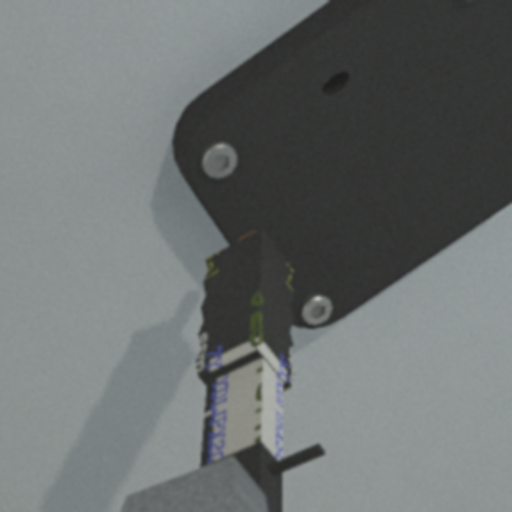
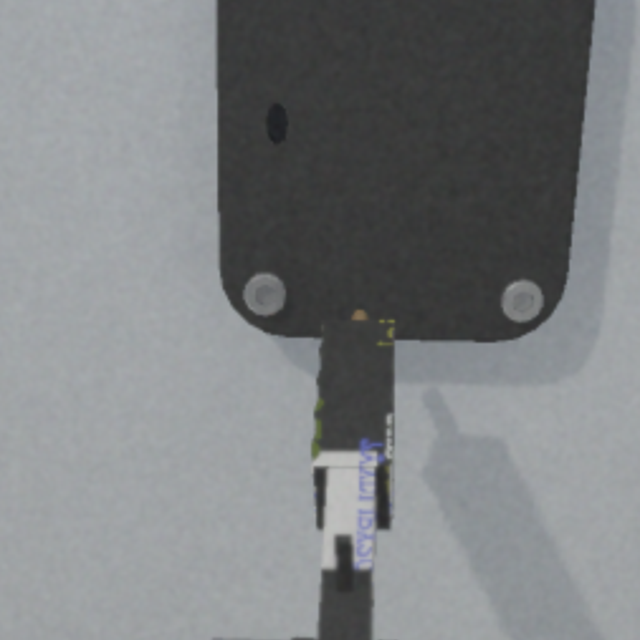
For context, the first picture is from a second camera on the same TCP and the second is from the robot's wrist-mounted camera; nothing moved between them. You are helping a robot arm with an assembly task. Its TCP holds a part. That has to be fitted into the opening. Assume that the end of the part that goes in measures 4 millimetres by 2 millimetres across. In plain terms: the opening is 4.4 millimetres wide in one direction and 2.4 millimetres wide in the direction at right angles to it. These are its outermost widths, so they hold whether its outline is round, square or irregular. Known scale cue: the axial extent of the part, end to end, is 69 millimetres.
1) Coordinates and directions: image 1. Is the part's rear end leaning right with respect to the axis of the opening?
No
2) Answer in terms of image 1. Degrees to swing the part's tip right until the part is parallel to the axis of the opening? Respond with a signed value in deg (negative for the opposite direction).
-19
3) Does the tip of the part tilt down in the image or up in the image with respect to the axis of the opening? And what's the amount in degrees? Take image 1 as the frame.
Up, 7°
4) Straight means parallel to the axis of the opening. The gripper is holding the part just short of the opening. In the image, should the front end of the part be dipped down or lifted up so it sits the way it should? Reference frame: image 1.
down
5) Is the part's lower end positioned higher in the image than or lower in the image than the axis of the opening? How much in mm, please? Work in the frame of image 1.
Lower, 19 mm
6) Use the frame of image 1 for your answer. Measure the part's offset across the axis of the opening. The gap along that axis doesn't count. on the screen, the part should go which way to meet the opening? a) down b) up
b
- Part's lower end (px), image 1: (250, 238)
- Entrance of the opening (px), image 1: (336, 84)
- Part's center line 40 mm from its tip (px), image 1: (242, 436)
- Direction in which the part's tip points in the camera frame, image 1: [0.03, -0.70, 0.72]
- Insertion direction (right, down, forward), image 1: [-0.30, -0.57, 0.76]
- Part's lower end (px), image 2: (360, 323)
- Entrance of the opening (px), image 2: (277, 124)
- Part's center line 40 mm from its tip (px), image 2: (349, 563)
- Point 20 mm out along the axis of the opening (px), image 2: (273, 146)
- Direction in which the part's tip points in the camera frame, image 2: [0.03, -0.70, 0.72]
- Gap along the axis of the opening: 4 mm
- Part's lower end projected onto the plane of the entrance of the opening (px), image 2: (358, 315)
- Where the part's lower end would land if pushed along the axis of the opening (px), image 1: (242, 226)
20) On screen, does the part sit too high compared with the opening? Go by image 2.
No
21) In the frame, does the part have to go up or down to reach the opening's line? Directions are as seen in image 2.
It has to go up in the frame.
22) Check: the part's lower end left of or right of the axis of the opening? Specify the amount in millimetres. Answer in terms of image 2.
Right, 9 mm
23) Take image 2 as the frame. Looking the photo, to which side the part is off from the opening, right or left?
Right
